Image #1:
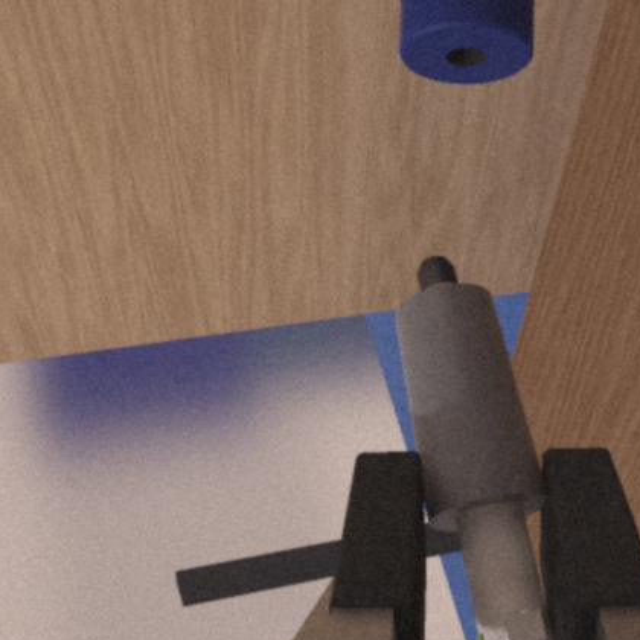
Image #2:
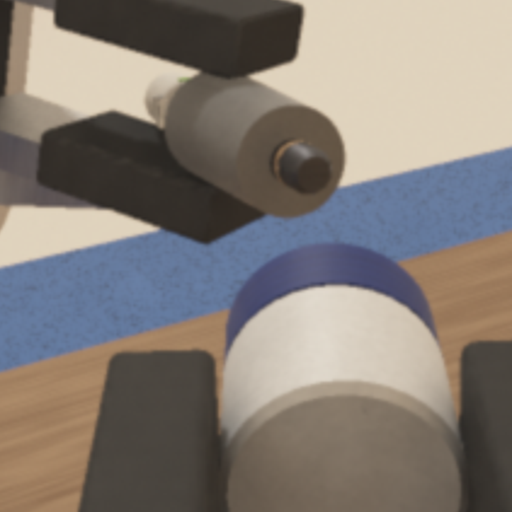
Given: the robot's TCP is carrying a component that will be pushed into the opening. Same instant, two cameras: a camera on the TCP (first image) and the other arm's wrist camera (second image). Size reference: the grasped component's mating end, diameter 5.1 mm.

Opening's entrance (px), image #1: (465, 57)
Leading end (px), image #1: (434, 263)
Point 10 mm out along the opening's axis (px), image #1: (464, 128)
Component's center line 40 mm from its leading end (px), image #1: (500, 564)
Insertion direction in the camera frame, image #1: [0.03, -0.99, 0.10]
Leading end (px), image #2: (314, 173)
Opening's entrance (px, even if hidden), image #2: (329, 334)
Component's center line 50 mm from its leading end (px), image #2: (183, 105)
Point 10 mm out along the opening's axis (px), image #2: (325, 284)
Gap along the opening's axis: 28.8 mm
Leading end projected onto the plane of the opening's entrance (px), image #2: (325, 297)
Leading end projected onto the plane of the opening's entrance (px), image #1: (439, 53)

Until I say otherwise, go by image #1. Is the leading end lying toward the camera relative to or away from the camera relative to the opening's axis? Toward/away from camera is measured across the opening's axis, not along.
Toward

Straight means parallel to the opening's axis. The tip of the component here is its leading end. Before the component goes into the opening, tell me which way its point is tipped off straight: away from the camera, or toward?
Away

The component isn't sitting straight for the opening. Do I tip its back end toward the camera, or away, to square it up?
Away

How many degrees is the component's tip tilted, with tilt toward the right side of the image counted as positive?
-12.4°
